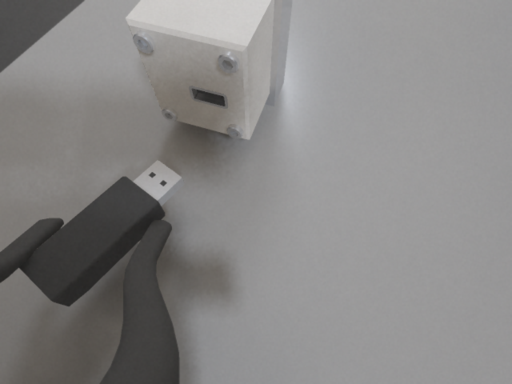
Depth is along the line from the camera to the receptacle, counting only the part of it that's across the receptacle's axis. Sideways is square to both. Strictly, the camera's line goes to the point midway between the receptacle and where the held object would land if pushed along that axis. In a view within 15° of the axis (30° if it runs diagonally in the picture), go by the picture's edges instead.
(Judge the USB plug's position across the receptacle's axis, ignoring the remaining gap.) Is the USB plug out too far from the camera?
Yes
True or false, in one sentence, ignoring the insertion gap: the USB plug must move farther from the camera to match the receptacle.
False, it must not move farther from the camera.
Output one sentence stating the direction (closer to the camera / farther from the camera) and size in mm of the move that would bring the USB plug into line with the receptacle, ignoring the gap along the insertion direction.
Move it 8.9 mm closer to the camera.
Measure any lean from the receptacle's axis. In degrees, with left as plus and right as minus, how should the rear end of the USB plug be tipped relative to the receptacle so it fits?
-17.9°
